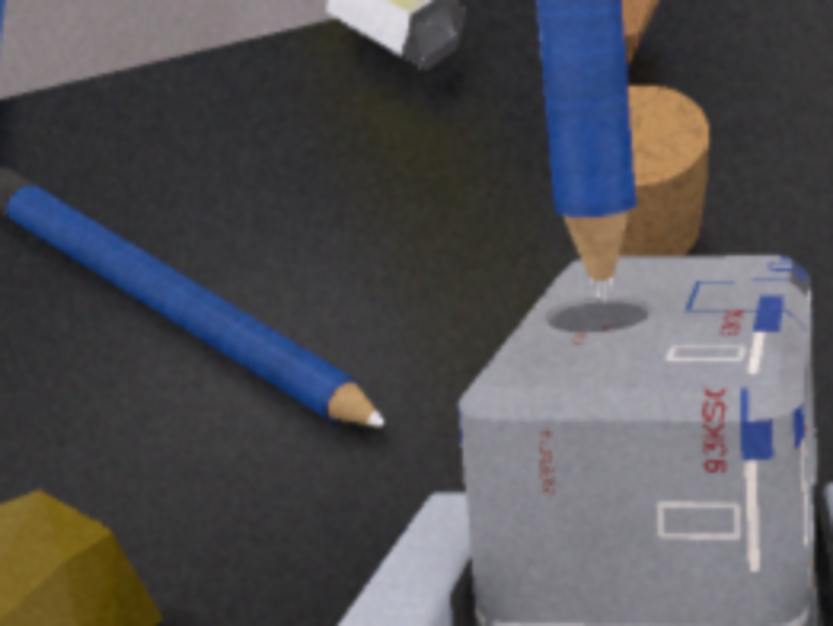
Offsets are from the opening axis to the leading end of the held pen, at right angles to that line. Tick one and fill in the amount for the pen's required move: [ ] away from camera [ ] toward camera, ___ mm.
Toward camera, 2.2 mm
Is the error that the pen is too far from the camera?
Yes
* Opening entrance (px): (598, 313)
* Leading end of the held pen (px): (603, 300)
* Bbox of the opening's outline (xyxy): [549, 297, 648, 330]
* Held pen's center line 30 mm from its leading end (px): (584, 65)
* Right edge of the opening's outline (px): (648, 309)
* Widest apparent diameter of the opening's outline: 99 px
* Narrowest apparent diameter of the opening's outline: 32 px
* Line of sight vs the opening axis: 71 deg
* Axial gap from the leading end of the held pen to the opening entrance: 0.9 mm
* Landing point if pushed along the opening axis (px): (604, 307)
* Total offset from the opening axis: 2.3 mm
